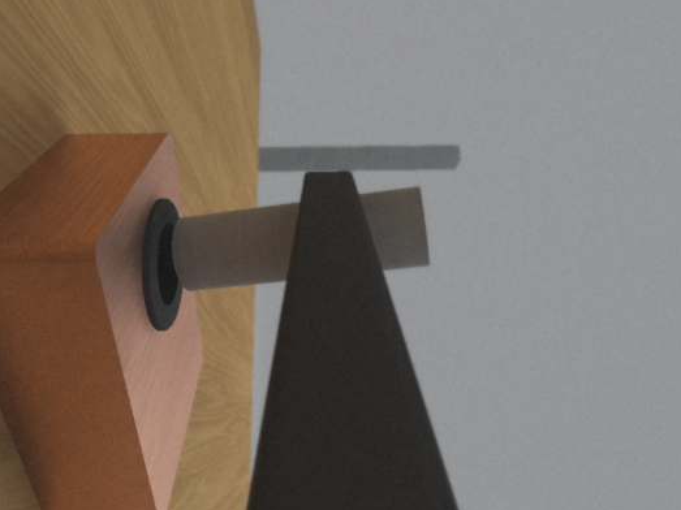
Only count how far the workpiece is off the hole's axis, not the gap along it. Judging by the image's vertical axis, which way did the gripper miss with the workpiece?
Up
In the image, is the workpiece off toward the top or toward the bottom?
Top
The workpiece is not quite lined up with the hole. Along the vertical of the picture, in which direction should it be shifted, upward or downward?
Downward
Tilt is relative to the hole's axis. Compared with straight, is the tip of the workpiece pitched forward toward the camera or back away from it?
The tip is pitched back away from the camera.
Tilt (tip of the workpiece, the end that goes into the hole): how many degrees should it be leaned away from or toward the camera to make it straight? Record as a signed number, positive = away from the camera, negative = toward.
-10°
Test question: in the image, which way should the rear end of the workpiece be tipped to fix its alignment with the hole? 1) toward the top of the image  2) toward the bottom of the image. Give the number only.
2
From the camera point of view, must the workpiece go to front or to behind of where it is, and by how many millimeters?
To front, 2.0 mm
